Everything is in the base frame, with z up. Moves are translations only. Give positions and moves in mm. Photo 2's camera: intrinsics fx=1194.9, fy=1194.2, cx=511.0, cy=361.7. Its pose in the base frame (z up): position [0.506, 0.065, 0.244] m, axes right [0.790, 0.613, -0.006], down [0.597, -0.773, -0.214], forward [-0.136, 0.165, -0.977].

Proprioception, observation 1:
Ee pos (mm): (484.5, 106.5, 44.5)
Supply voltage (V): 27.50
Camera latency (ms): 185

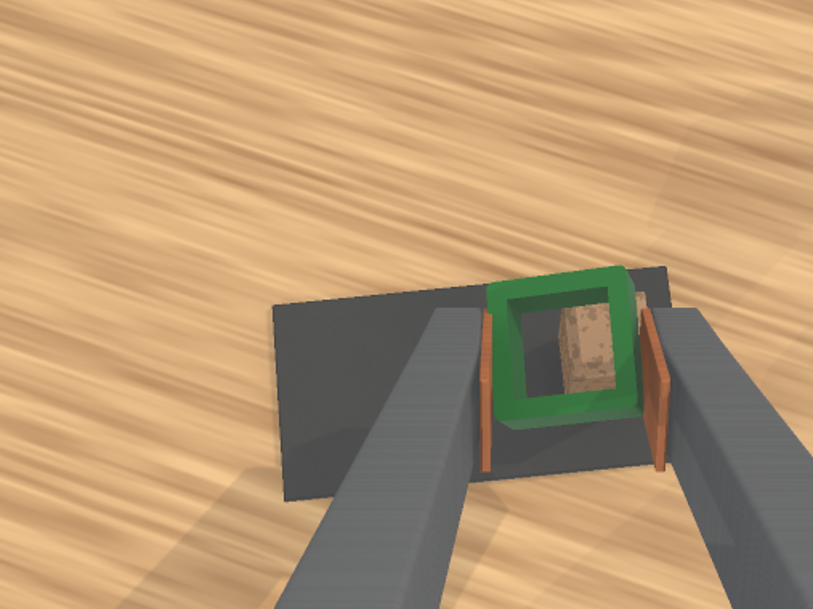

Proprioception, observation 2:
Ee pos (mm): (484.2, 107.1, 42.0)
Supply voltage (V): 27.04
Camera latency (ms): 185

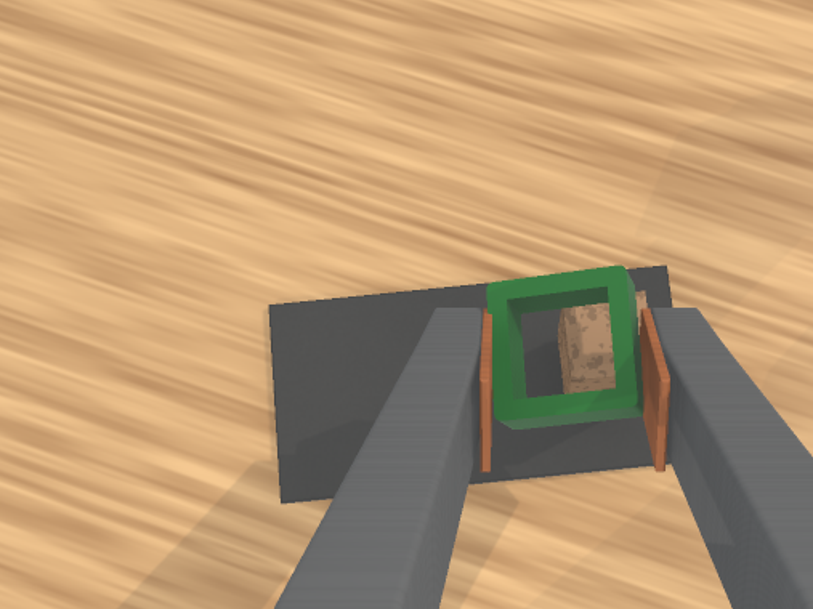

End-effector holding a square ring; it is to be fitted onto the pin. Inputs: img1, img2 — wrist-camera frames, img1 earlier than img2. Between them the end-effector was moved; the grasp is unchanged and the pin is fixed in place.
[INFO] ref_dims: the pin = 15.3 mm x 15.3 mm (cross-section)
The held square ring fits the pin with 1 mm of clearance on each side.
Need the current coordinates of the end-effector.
(484.2, 107.1, 42.0)
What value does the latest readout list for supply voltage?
27.04 V
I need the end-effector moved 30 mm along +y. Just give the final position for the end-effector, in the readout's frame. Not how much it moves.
(484.2, 137.1, 42.0)
